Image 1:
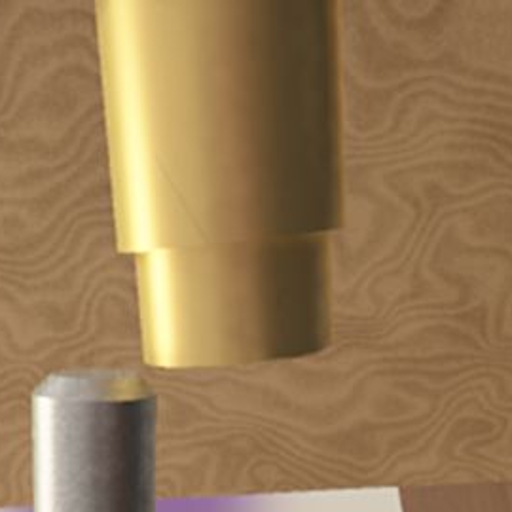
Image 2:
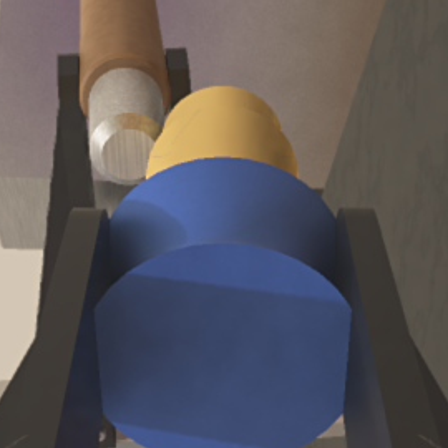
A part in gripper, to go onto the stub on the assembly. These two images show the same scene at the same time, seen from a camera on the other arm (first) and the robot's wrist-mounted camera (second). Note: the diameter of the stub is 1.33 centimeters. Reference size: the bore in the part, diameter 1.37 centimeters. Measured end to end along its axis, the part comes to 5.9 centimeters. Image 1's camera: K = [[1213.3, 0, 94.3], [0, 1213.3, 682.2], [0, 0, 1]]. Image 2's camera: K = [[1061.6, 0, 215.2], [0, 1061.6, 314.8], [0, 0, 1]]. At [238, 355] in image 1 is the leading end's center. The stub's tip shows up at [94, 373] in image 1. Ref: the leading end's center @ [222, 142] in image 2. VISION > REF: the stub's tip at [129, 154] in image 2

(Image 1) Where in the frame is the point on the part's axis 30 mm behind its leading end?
[219, 40]

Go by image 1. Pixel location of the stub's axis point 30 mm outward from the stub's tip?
[94, 55]

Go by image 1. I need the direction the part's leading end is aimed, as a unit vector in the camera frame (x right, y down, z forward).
[0.10, 0.93, 0.35]

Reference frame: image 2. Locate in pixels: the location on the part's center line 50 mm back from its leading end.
[222, 318]

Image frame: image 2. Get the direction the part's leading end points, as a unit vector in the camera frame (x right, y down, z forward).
[0.00, -0.58, 0.82]

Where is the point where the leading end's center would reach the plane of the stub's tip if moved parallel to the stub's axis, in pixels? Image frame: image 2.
[221, 138]

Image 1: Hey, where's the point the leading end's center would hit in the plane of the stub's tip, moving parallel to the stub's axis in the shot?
[237, 371]

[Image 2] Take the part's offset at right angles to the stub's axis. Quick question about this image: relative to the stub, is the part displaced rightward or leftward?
It's displaced rightward.

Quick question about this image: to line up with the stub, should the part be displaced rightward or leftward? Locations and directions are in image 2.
It should be displaced leftward.

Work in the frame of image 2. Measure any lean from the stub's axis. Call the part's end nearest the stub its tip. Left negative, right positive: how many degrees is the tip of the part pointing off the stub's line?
6°

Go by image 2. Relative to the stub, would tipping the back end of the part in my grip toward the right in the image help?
Yes

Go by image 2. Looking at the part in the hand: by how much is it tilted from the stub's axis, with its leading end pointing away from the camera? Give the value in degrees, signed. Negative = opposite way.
1

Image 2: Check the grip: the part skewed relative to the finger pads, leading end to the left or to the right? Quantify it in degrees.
0 degrees

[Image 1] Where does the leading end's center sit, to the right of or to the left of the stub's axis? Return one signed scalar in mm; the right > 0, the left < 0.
15

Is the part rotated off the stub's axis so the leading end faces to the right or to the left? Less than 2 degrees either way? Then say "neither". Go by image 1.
Right

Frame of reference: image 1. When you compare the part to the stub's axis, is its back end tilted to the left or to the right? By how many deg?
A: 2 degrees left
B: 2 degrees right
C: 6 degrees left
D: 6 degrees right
C
